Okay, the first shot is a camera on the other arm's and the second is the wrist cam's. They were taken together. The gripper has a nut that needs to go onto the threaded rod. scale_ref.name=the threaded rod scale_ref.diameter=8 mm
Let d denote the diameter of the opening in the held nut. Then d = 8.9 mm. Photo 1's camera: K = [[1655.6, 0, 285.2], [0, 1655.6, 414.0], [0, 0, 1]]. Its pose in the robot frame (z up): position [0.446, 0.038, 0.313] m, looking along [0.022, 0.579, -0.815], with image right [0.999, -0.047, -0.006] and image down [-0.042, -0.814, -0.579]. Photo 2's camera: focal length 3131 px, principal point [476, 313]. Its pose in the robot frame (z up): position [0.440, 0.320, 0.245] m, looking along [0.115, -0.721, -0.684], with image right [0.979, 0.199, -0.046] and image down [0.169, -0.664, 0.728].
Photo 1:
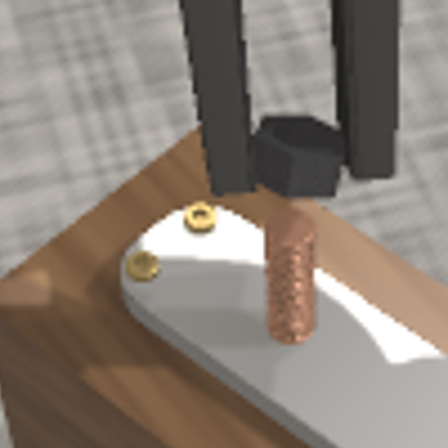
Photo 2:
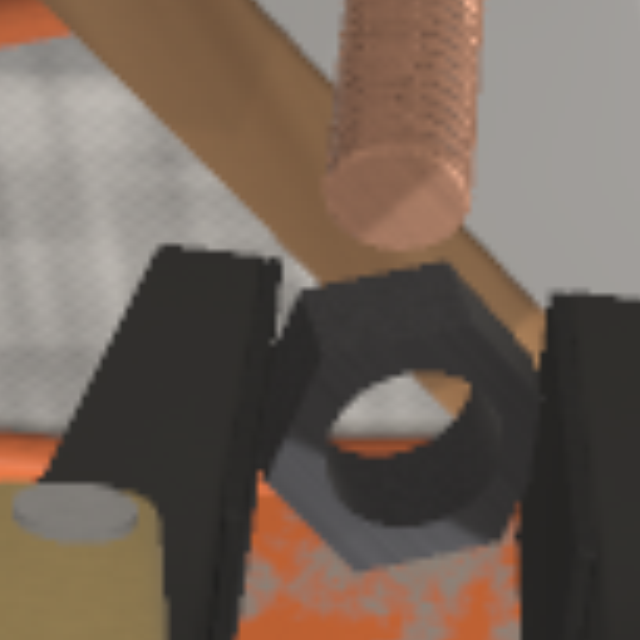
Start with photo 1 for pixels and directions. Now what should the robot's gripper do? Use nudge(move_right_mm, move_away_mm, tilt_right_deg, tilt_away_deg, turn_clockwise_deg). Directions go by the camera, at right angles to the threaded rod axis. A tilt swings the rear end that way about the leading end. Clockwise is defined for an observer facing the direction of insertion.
nudge(-0.5, 1.2, -11, -20, 0)
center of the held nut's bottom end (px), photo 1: [294, 178]
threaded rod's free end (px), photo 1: [290, 226]
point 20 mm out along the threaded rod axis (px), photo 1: [290, 129]
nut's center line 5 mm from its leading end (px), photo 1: [300, 146]
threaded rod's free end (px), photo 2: [396, 201]
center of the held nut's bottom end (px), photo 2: [387, 380]
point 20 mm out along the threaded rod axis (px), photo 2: [370, 493]
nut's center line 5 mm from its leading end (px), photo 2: [407, 431]
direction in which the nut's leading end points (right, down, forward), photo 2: [-0.22, -0.49, 0.84]
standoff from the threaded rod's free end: 11.5 mm
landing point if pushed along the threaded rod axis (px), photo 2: [401, 218]
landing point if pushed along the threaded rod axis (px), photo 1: [294, 232]
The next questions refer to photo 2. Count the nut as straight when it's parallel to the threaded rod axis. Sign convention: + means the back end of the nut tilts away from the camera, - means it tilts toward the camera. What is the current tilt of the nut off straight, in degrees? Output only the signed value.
-18
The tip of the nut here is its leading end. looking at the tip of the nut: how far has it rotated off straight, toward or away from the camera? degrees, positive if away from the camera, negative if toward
+18°
